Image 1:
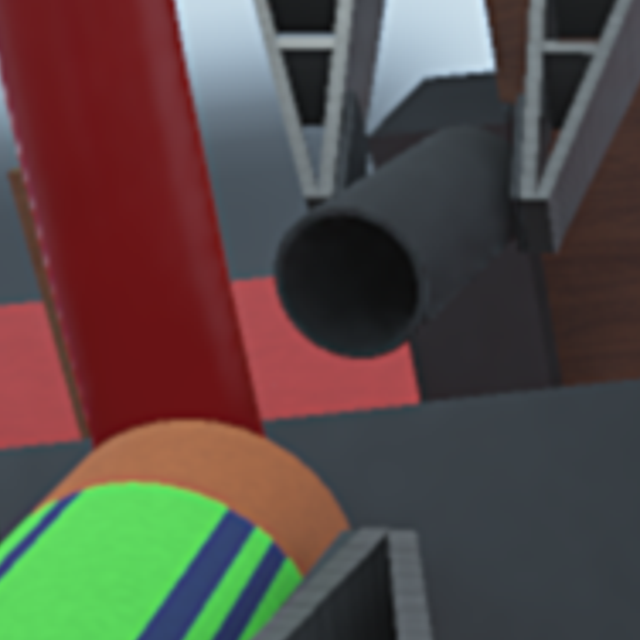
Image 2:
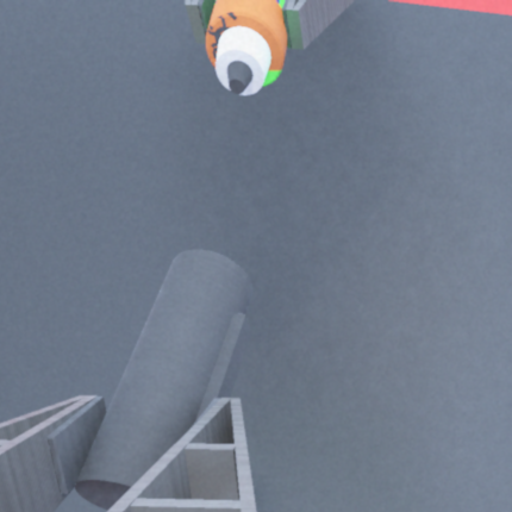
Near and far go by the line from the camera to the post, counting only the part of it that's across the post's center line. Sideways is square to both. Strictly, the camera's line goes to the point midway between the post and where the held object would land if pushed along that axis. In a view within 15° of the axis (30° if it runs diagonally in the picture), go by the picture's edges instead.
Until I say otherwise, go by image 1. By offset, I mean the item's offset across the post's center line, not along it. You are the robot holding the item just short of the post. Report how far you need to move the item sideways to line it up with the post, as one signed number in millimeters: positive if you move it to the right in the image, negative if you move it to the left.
+5 mm
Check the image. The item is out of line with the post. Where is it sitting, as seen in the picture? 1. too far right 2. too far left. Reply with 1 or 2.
2
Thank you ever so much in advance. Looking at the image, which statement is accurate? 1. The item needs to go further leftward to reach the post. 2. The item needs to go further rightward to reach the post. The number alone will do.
2
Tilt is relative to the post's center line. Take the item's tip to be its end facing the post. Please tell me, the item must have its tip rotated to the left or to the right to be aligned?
To the right.
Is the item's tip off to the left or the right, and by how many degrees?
The left, 7°
